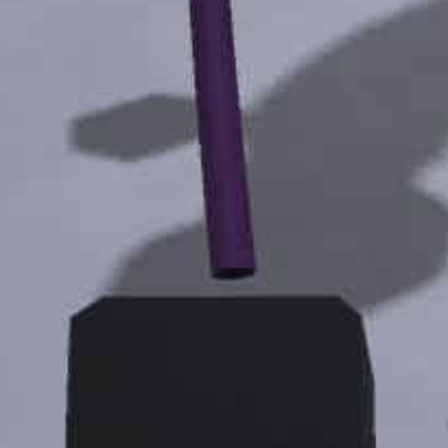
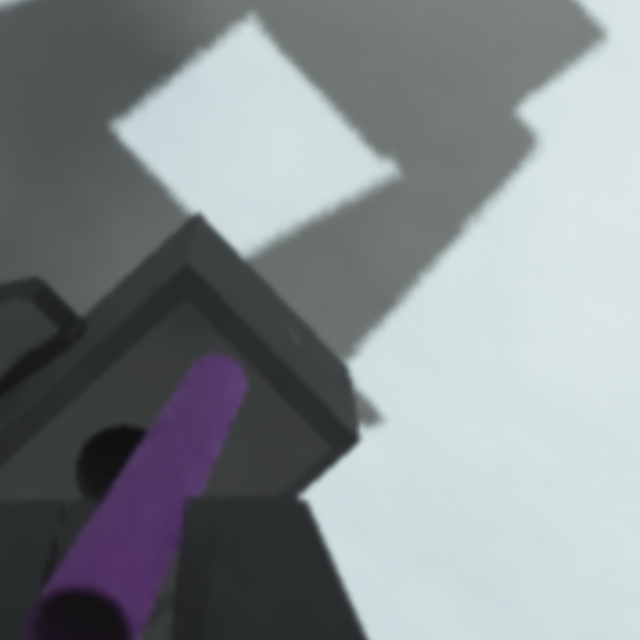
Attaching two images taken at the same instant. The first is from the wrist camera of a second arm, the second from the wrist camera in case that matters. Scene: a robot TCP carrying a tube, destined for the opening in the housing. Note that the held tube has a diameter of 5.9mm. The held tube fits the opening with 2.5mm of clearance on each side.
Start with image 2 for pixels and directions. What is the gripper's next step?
Swing the tube's rear end 5° to the right and 6° away from the viewer, pivoting on its tip. Shift the tube 8 mm to the left and 15 mm away from the viewer. Then guide it straight in.
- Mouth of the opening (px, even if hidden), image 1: (235, 337)
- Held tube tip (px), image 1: (233, 273)
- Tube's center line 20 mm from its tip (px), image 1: (220, 131)
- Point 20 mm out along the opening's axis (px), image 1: (239, 167)
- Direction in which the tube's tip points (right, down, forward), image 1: [0.15, 0.95, -0.28]
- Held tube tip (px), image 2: (216, 383)
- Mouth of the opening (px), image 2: (125, 473)
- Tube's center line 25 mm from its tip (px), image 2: (191, 430)
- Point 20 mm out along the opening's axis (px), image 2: (110, 540)
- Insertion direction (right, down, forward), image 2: [-0.09, -0.13, 0.99]
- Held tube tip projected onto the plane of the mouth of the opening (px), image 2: (219, 353)
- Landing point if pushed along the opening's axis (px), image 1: (232, 359)
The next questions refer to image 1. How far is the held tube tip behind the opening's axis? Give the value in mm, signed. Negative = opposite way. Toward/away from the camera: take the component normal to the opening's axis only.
17
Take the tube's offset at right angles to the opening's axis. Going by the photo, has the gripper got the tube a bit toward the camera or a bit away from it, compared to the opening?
A bit away from the camera, 17 mm.
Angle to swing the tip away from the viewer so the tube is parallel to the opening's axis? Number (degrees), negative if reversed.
3
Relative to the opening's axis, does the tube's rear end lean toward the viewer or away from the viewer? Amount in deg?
3° away
